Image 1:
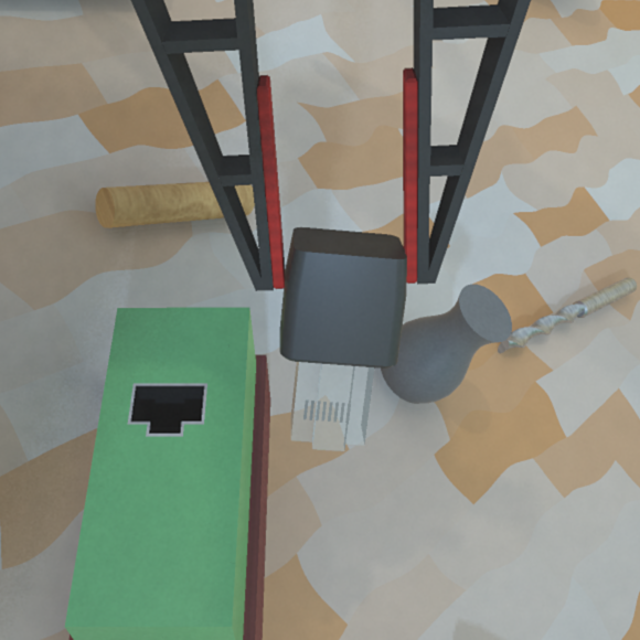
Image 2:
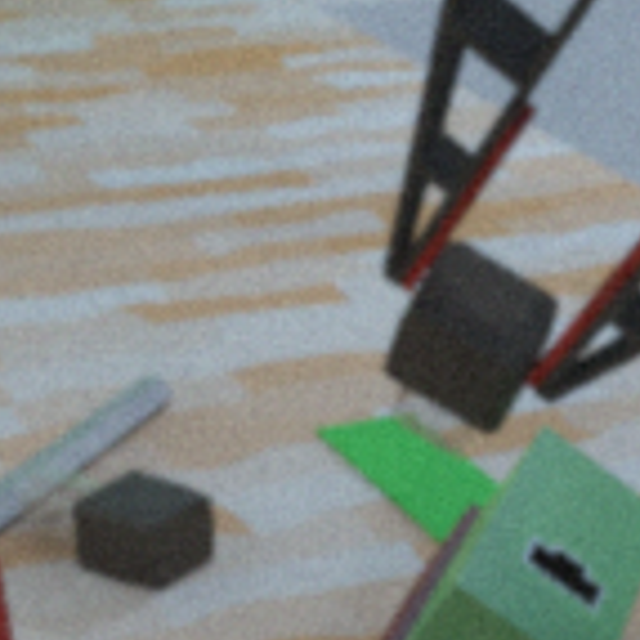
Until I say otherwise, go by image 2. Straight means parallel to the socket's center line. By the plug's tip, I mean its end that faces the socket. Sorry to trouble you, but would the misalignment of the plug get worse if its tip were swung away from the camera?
Yes
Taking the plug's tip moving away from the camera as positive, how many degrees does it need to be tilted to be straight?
-34°
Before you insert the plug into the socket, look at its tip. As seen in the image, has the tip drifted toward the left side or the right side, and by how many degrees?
The right side, 4 degrees
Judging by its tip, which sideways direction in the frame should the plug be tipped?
Left
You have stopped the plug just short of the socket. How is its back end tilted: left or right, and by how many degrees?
Left, 4°
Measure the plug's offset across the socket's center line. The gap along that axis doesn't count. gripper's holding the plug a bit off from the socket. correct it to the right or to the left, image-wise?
to the right
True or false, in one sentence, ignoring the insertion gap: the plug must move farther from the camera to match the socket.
False, it must not move farther from the camera.
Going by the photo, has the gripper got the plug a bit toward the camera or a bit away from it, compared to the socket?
A bit away from the camera, 6.1 mm.
